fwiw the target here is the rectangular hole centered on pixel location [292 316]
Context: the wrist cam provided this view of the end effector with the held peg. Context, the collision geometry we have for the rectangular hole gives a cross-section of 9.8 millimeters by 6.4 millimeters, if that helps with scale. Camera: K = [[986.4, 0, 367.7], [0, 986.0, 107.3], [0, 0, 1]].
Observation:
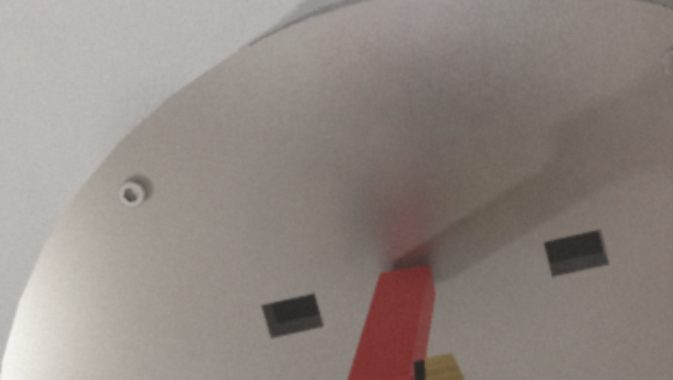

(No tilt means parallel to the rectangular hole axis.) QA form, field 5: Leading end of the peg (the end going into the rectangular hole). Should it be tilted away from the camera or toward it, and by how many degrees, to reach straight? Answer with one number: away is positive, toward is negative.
2°

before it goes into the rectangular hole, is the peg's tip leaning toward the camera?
yes

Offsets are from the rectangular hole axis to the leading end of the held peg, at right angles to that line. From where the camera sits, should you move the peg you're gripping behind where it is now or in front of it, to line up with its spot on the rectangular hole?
Behind

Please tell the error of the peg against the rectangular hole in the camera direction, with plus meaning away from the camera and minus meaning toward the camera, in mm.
-12.3 mm

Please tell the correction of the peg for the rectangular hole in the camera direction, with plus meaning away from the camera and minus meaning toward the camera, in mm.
+12.3 mm

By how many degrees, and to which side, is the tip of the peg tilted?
2° to the right

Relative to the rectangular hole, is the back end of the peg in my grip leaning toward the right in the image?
No

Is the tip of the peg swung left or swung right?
It's swung right.

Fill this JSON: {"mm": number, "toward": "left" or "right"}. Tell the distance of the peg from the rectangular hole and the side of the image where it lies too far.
{"mm": 17.7, "toward": "right"}
